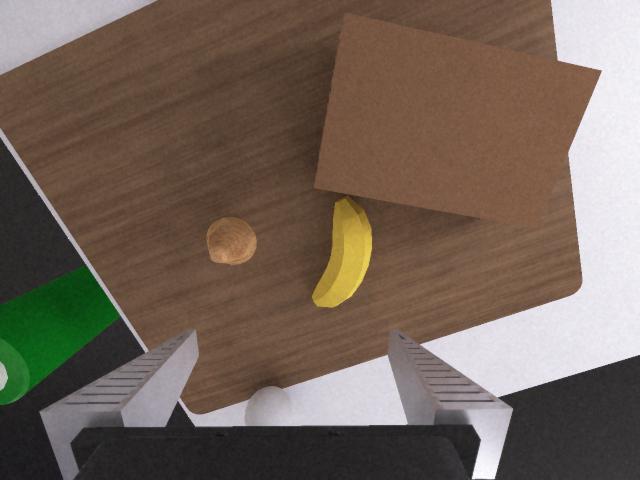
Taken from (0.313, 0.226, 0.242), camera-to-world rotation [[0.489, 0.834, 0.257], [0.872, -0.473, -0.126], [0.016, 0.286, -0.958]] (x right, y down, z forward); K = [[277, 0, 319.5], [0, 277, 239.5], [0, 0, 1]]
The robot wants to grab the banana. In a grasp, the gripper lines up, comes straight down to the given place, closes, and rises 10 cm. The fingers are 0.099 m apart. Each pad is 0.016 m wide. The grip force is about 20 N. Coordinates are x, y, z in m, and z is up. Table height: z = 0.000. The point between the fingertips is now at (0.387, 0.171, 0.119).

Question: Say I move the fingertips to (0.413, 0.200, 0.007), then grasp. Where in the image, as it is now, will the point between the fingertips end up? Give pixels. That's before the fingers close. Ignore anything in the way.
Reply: (344, 271)

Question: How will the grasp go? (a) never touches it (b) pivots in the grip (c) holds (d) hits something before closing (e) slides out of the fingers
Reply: c

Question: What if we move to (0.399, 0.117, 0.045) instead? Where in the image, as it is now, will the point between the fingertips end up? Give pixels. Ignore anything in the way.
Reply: (250, 322)

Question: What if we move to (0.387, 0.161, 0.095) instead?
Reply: (282, 324)

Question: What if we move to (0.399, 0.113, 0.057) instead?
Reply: (241, 334)

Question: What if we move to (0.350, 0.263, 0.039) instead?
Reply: (385, 177)

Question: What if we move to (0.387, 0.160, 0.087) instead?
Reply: (281, 317)

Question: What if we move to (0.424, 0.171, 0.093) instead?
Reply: (325, 358)

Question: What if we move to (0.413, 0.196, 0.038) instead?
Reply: (344, 288)

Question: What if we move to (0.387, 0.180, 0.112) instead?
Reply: (308, 327)
